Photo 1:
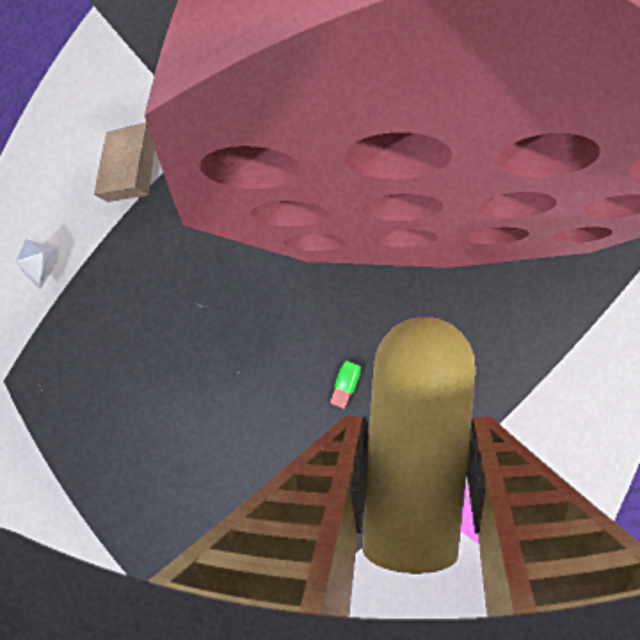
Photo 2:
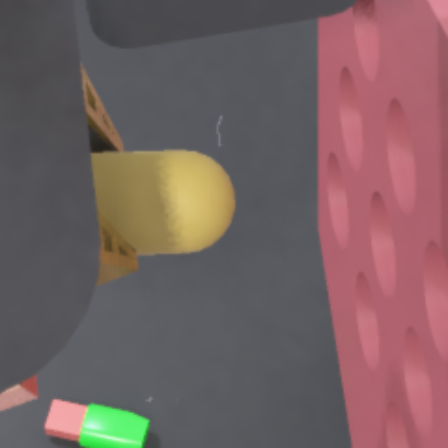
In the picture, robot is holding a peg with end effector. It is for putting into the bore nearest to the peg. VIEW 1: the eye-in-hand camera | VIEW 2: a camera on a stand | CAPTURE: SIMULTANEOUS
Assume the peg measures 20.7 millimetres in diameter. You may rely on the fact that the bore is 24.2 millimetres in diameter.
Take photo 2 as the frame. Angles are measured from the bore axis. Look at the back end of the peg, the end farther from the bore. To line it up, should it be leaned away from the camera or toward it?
Toward it

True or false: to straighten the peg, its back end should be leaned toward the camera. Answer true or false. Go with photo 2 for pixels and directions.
true

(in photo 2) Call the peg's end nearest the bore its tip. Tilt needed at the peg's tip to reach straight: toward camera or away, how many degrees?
Away, 4.0°

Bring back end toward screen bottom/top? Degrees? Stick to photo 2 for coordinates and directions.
Toward screen bottom, 5.2°

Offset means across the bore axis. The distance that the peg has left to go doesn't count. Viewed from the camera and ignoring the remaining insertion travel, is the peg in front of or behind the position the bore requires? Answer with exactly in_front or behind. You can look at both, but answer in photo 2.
in_front

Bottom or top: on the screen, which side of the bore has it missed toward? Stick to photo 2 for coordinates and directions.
bottom

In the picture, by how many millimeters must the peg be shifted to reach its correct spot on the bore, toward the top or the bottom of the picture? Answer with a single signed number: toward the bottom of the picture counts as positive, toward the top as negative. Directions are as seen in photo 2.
-4.5 mm

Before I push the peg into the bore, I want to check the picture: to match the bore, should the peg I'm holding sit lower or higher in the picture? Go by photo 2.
higher
